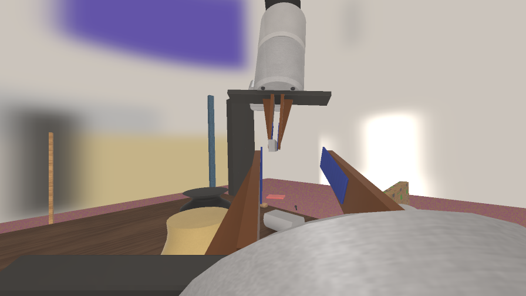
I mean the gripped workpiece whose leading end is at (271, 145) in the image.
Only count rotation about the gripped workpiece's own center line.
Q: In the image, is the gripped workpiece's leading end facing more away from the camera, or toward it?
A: Toward
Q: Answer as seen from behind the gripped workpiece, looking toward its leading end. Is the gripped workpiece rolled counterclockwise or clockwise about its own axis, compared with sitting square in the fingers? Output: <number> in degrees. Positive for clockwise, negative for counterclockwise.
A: +5
